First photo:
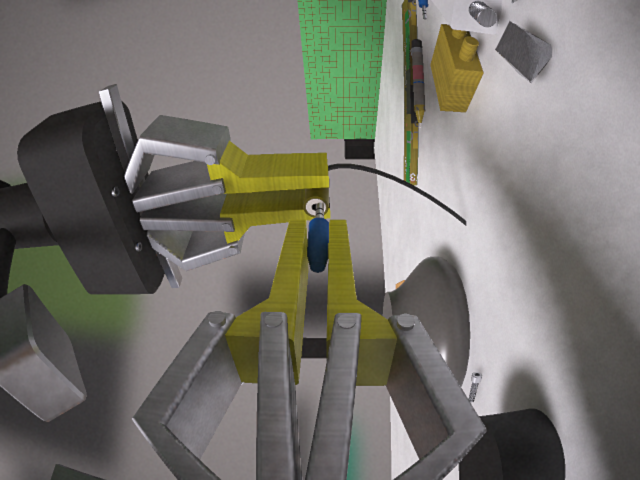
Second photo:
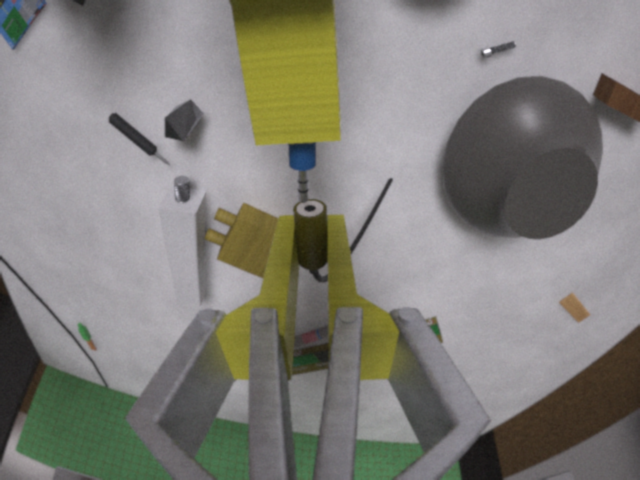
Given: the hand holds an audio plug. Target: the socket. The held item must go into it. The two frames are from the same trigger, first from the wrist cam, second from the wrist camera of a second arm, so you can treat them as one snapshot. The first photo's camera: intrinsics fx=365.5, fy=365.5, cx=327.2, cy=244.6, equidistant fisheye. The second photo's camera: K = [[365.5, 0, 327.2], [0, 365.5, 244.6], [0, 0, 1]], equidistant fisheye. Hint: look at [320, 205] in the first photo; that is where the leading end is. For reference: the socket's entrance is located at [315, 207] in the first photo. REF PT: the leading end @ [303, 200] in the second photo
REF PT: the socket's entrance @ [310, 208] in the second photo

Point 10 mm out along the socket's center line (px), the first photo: [314, 220]
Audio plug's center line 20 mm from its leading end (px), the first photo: [318, 235]
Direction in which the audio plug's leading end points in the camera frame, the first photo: [0.01, -0.67, 0.74]
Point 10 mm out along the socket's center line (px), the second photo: [308, 183]
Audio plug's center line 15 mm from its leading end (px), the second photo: [302, 161]
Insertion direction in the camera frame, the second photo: [0.01, 0.74, 0.67]
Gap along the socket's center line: 1.7 mm
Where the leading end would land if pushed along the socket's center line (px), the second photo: [303, 205]
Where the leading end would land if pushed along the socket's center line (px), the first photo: [320, 202]

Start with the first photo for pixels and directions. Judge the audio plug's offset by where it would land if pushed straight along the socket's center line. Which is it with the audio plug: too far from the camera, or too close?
Too close to the camera, 2.4 mm.

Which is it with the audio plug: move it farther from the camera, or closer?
Move it farther from the camera, 2.4 mm.

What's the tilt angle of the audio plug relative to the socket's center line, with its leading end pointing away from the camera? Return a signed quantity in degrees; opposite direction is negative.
-2

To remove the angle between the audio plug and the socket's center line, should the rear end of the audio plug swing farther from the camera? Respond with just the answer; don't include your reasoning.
No

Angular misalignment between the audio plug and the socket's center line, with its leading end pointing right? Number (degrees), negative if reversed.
-1

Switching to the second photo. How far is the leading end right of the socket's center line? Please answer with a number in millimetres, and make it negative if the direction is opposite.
-2.1

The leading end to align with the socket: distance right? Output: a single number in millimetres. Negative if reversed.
2.1
